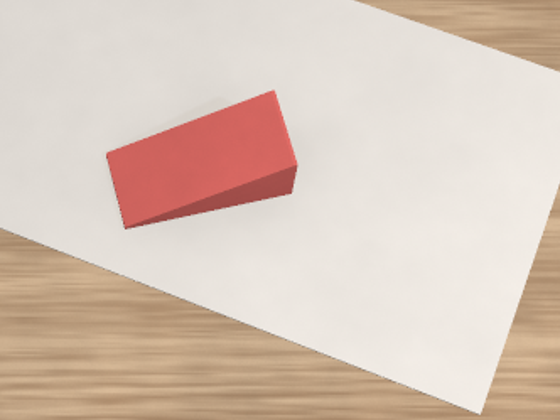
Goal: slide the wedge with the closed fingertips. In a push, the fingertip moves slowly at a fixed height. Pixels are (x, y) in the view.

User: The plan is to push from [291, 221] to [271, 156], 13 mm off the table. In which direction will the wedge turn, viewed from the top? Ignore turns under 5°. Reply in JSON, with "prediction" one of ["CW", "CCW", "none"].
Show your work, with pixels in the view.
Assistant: In the view, it goes mostly up.
The center of mass is at [222, 159].
The push's line passes right of the center of mass.
Pushing up, right of the center of mass, turns it counterclockwise.
Answer: {"prediction": "CCW"}
